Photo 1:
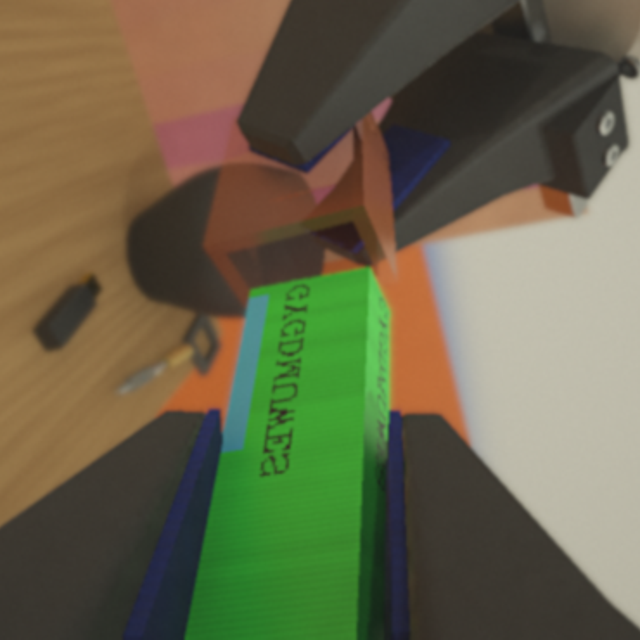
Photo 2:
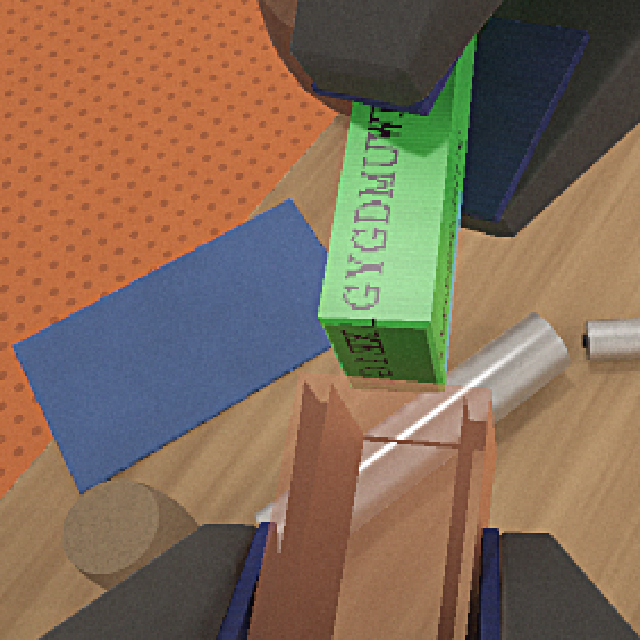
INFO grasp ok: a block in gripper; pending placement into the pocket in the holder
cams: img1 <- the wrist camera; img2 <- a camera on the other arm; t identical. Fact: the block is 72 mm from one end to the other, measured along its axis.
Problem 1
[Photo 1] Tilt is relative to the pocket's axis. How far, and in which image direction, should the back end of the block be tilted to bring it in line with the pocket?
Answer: 3° to the right

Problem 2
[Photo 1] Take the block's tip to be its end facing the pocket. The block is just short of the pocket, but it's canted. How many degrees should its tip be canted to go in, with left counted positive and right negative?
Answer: +3°

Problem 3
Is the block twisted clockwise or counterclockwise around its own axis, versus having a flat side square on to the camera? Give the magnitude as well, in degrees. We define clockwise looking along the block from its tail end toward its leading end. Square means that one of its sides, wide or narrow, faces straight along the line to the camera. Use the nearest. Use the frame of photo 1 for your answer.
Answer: Counterclockwise, 24°

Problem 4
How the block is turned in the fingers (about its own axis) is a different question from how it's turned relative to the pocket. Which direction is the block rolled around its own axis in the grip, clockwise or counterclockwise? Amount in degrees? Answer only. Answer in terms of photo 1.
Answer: Counterclockwise, 19°

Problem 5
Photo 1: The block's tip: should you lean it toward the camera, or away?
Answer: away

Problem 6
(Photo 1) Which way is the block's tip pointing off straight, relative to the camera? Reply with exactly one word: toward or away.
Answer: toward

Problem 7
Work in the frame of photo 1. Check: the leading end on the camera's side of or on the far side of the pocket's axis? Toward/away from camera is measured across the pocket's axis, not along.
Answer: Far side

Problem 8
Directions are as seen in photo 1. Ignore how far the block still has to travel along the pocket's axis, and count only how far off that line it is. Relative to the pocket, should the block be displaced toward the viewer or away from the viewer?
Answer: Toward the viewer

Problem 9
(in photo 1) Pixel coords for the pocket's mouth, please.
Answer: x=304, y=264

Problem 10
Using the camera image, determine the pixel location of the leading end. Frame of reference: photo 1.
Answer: x=322, y=297

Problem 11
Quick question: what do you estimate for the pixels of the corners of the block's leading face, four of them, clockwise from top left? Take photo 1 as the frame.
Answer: x=256, y=288, x=367, y=267, x=386, y=306, x=281, y=325

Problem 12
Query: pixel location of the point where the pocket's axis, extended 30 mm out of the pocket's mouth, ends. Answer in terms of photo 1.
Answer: x=289, y=476

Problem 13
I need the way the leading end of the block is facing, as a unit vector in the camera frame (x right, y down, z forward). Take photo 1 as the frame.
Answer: [-0.03, -0.69, 0.72]

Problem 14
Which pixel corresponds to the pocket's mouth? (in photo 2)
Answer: x=409, y=416

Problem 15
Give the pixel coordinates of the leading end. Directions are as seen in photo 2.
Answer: x=386, y=361

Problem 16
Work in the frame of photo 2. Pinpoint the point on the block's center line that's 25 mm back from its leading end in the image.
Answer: x=414, y=133

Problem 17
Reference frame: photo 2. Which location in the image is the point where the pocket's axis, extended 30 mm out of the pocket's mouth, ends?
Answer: x=449, y=131

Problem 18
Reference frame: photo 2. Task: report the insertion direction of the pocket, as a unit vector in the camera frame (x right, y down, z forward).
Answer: [-0.08, 0.91, -0.41]

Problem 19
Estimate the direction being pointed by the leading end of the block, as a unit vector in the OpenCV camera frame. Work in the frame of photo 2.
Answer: [-0.04, 0.88, -0.47]

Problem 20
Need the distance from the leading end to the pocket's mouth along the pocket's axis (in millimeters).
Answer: 4.3 mm

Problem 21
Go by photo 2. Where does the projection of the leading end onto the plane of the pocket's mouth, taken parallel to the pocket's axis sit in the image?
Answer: x=378, y=409

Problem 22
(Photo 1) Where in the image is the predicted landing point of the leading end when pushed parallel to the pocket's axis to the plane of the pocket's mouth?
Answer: x=323, y=273

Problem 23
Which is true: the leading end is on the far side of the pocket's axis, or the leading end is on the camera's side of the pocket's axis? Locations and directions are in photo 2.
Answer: Camera's side

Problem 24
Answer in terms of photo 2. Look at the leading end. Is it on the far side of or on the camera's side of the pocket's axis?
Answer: Camera's side

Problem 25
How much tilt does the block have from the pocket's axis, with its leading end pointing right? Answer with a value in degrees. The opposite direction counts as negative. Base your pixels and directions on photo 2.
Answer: 2

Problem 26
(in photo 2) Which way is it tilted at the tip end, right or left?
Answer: right

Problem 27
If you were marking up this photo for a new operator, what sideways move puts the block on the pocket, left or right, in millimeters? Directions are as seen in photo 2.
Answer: Right, 2.8 mm
